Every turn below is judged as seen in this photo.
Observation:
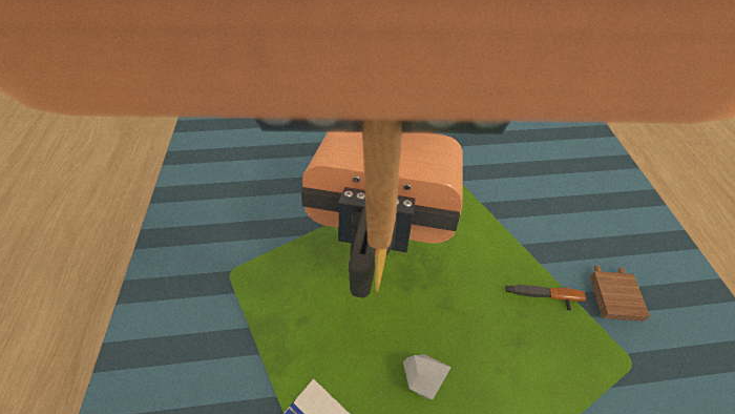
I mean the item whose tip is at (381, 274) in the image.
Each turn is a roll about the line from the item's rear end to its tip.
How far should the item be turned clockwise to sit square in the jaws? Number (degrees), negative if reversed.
-10.9

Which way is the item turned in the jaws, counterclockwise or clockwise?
Clockwise
